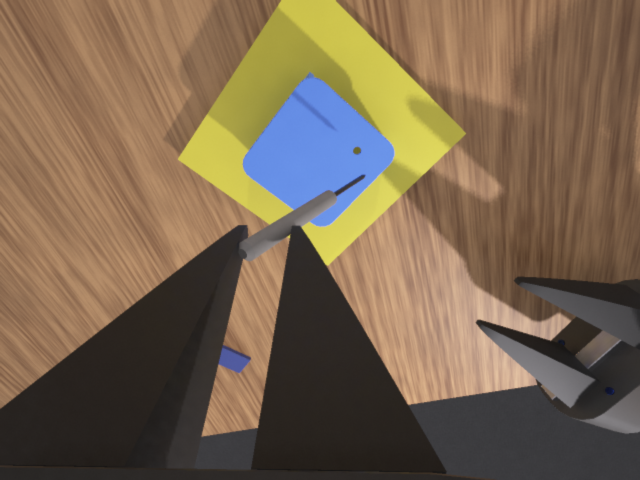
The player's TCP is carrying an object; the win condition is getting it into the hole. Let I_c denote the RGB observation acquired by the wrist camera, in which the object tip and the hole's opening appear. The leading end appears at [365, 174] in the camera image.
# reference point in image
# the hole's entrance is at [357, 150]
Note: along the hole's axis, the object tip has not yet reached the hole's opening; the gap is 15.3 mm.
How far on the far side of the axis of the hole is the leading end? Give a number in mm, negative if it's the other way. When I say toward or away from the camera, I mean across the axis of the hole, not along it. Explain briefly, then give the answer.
Leading end at [365, 174], hole at [357, 150]
Gap along the axis ≈ 15.3 mm
Pushed straight in, it lands at [362, 165]
Its miss has a component of 16.0 px farther from the camera
Scale that way ≈ 1.64 px/mm
Offset = 16.0 / 1.64 = 9.8 mm
Answer: 9.8

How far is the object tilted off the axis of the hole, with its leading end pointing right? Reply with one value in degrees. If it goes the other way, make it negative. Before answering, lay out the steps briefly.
Leading end at [365, 174]
50 mm back along its center line: [319, 204]
If it were straight, that would be at [377, 215]
The difference has a component of 52.2 px left
At about 2.25 px/mm, that's 52.2 / 2.25 = 23.2 mm
Its rear end leans asin(23.2 / 50) = 28° that way, so its leading end points right
Answer: 28

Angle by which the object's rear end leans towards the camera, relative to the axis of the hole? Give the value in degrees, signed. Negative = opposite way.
13

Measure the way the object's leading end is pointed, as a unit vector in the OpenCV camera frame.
[0.53, -0.40, 0.75]

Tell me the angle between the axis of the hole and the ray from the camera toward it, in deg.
18

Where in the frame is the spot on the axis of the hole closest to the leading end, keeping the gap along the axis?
[359, 159]
